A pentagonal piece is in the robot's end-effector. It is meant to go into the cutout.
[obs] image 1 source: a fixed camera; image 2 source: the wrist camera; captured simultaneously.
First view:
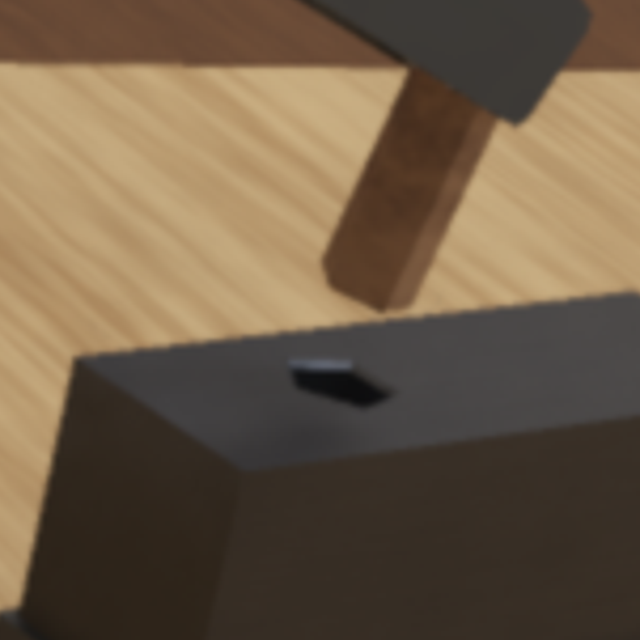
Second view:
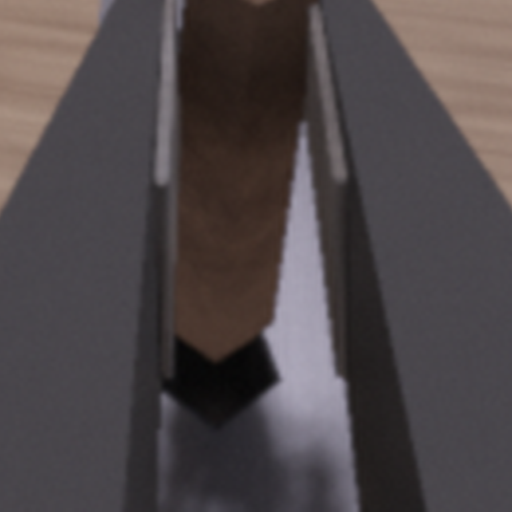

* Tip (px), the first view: x=360, y=293
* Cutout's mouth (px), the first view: x=339, y=382
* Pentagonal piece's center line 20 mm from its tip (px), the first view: x=442, y=115
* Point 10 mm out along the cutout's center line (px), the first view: x=361, y=290
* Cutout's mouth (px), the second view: x=215, y=359
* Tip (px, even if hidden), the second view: x=213, y=309
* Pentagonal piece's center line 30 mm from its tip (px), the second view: x=242, y=58
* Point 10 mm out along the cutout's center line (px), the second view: x=213, y=307
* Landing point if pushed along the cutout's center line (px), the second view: x=215, y=359
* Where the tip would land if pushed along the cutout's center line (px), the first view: x=339, y=382
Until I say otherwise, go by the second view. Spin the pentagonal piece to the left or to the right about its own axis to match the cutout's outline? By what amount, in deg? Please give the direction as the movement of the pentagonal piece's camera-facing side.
0.0 deg
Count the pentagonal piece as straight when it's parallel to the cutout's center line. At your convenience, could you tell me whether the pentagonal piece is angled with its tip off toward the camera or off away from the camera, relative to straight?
Toward
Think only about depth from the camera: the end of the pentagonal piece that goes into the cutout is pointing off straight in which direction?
Toward the camera
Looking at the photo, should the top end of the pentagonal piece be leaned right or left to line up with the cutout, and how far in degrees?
Left, 5.2°
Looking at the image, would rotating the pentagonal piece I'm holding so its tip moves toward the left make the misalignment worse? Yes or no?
Yes
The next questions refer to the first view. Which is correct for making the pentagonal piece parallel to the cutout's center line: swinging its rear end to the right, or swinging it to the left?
Left
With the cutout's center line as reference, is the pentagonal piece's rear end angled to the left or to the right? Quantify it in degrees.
Right, 11.4 deg
